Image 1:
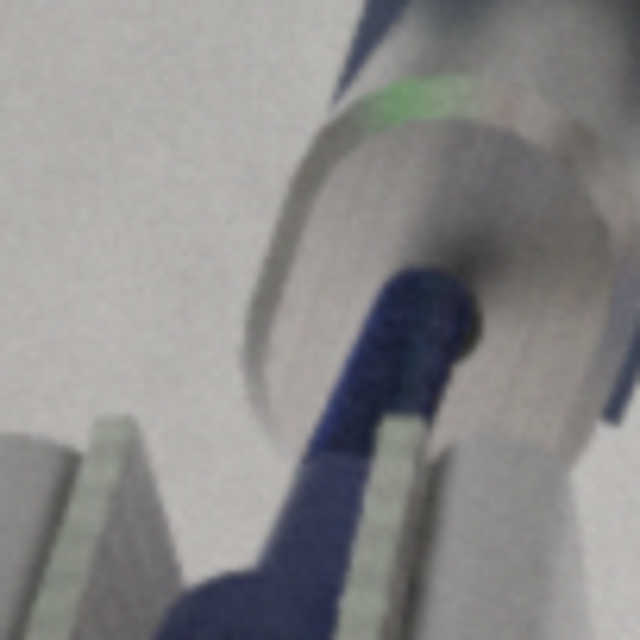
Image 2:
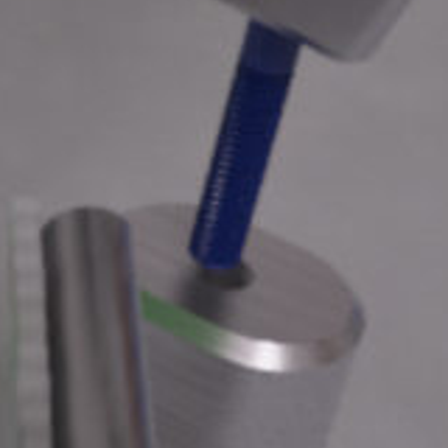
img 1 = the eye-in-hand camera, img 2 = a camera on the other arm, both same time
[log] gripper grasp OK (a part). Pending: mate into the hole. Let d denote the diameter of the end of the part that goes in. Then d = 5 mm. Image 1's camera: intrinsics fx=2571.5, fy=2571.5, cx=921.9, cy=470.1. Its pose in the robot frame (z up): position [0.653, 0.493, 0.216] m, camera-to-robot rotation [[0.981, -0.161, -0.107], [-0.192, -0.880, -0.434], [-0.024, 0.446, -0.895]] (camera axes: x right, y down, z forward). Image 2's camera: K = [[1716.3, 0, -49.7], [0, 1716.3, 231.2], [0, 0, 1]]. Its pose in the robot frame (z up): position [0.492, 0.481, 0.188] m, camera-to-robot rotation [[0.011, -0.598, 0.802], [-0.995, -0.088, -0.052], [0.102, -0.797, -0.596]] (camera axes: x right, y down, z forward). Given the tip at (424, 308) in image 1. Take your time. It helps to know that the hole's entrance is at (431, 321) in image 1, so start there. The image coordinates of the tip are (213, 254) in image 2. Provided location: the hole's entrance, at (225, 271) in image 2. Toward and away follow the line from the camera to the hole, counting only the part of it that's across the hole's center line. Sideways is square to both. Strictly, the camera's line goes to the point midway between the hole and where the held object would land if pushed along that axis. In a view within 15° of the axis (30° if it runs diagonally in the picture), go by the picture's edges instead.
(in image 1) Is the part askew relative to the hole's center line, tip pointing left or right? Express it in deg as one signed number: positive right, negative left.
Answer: -2
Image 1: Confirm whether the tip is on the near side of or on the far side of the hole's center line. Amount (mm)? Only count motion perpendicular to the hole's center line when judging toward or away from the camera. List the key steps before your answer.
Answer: Image 1: tip at (424, 308), hole at (431, 321)
Image 2: tip at (213, 254), hole at (225, 271)
Let g be the gap along the axis, d the offset away from image 1's camera, and s the offset to the right in image 1
s ≈ -0.6 mm
In image 1 it looks -0.4 mm out along the axis: 0.44 g + 0.9 d = -0.4
In image 2 it looks 1.2 mm out along the axis: 0.81 g - 0.25 d + 0.54 s = 1.2
Solving: g = 1.5 mm, d = -1.2 mm
Final answer: near side, 1.2 mm
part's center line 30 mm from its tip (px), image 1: (297, 614)
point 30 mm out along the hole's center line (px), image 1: (289, 609)
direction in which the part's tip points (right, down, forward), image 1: [0.00, -0.47, 0.88]
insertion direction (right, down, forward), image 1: [0.02, -0.45, 0.89]
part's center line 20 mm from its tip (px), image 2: (266, 64)
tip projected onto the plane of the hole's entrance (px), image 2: (210, 268)
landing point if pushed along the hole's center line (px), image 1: (430, 296)
